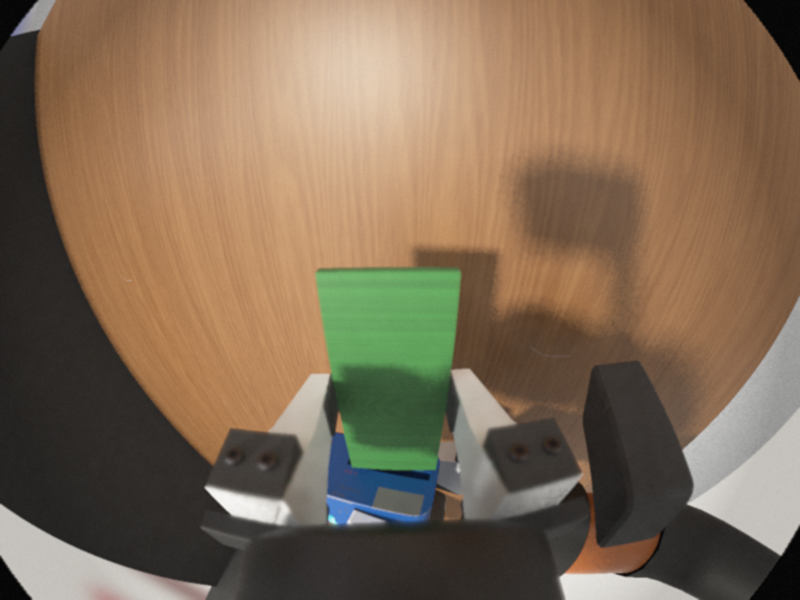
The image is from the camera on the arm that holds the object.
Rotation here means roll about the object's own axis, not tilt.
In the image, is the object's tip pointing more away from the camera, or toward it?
Away
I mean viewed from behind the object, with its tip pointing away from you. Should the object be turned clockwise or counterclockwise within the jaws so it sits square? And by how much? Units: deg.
Counterclockwise, 5°
